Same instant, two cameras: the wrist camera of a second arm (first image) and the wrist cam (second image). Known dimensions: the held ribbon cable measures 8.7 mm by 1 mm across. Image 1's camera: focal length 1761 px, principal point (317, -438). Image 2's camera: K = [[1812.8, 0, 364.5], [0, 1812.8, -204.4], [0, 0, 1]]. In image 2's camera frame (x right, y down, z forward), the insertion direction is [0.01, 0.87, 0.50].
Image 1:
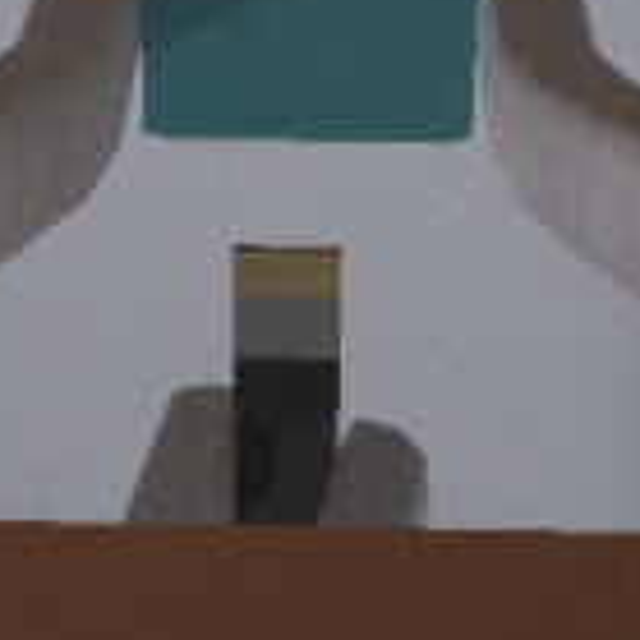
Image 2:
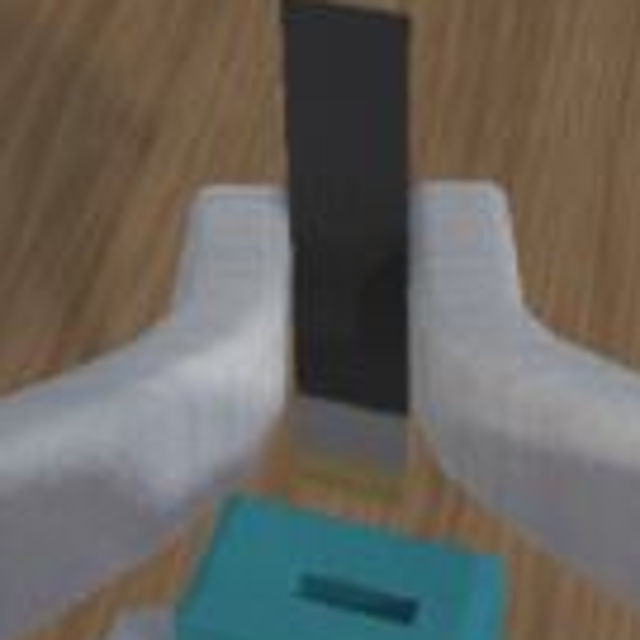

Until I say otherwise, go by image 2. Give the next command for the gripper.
It's lined up and straight, so guide it straight in.
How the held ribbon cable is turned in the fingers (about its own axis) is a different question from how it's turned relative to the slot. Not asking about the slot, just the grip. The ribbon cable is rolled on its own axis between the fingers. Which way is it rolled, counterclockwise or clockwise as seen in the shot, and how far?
Clockwise, 16°
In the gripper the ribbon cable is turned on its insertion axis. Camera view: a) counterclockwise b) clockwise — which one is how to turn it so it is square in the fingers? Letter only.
a
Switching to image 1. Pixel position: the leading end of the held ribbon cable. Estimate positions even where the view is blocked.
(287, 249)
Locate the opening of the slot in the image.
(288, 116)
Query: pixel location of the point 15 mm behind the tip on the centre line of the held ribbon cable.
(286, 403)
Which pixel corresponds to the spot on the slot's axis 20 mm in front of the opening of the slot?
(287, 329)
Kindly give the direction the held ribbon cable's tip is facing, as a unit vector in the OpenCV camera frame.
[0.01, -0.96, -0.29]
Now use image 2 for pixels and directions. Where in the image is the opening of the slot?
(354, 596)
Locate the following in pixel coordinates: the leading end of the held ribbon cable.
(353, 492)
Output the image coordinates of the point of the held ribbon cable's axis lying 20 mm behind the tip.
(350, 304)
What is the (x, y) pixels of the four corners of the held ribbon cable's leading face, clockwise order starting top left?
(302, 474), (409, 499), (406, 510), (298, 484)
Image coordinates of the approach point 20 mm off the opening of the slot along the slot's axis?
(351, 424)
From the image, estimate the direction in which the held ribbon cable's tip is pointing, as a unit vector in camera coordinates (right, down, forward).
[0.01, 0.87, 0.50]
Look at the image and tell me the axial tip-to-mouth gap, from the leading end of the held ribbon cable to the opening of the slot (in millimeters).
12.4 mm
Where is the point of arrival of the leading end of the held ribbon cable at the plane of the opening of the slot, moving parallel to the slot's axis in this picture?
(355, 595)
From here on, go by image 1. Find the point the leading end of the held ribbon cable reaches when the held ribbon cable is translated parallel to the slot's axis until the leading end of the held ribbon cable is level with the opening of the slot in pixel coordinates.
(288, 115)
